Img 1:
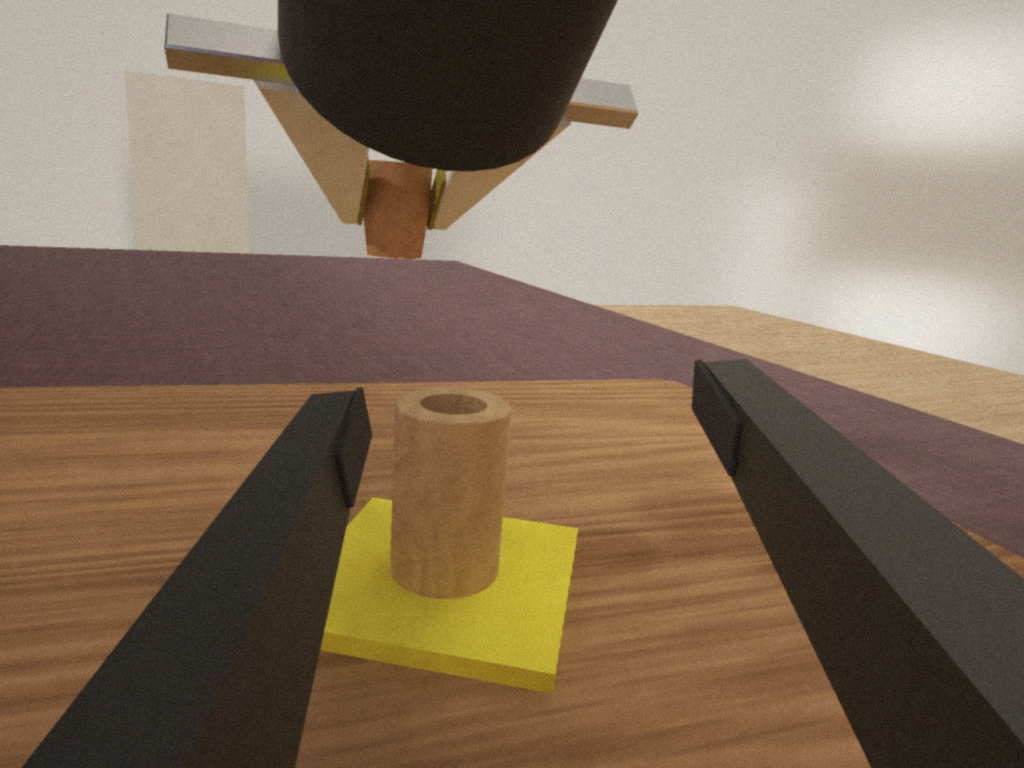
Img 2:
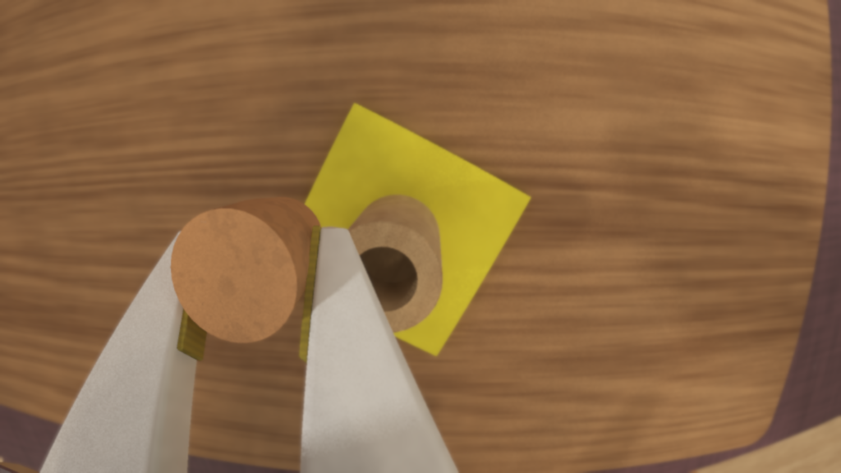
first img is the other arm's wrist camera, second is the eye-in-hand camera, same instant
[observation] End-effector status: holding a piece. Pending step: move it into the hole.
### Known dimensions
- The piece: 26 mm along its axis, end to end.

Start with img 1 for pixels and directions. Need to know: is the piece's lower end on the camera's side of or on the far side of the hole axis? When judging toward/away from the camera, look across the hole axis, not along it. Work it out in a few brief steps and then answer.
Img 1: leading end at (394, 255), hole at (453, 403)
Img 2: leading end at (283, 237), hole at (383, 279)
Let g be the gap along the axis, d the offset away from img 1's camera, and s the offset to the right in img 1
s ≈ -18.7 mm
In img 1 it looks 42.3 mm out along the axis: 0.95 g + 0.3 d + 0.02 s = 42.3
In img 2 it looks -1.8 mm out along the axis: 0.33 g - 0.94 d - 0.11 s = -1.8
Solving: g = 39.3 mm, d = 17.9 mm
So: far side
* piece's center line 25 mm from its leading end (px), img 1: (397, 166)
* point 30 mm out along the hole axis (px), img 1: (459, 299)
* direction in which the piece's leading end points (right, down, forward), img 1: [-0.08, 0.96, 0.25]
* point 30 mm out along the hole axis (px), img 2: (369, 323)
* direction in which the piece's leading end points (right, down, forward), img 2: [0.02, -0.22, 0.97]
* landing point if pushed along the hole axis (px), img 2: (327, 204)
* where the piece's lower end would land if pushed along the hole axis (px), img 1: (390, 383)

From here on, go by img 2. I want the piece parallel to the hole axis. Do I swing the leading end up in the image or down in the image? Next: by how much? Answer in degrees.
0°

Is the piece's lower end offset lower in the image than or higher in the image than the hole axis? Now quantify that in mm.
higher, 21.2 mm

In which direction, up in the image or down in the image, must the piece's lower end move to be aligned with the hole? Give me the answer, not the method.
down
